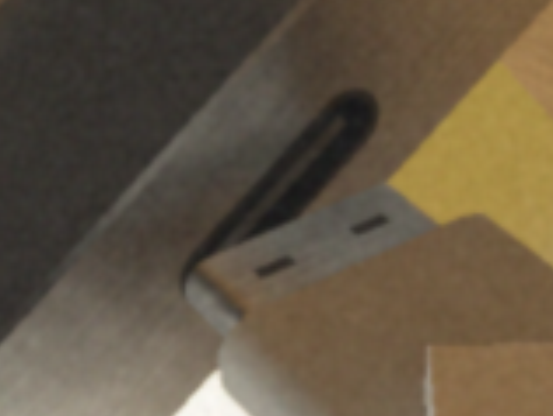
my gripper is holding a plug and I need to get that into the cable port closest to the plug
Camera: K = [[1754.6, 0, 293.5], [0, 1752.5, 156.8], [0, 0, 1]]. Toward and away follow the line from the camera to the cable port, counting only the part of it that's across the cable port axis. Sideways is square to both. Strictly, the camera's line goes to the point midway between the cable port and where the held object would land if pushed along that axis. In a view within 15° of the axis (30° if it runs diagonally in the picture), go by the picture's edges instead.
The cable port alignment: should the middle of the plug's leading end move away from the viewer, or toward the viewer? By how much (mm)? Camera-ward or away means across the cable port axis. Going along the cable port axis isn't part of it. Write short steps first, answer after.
Tip at (292, 242), cable port at (280, 196)
Gap along the axis ≈ 6.7 mm
Pushed straight in, it lands at (253, 206)
Its miss has a component of 13.6 px toward the viewer
Scale that way ≈ 6.92 px/mm
Offset = 13.6 / 6.92 = 2.0 mm
Answer: 2.0 mm away
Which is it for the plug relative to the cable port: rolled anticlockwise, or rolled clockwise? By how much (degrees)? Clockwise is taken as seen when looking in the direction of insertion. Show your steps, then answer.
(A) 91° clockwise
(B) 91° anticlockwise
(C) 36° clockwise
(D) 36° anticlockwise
Across its tip, its midline runs from (185, 289) to (393, 198)
Matched to the cable port, that would run from (208, 337) to (377, 147)
So it's rolled about 36° clockwise
Answer: C
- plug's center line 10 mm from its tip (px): (357, 298)
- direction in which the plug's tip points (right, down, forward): [-0.58, -0.48, 0.66]
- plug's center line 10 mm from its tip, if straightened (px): (355, 298)
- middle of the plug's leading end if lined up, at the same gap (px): (320, 232)
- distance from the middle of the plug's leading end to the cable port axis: 3.1 mm
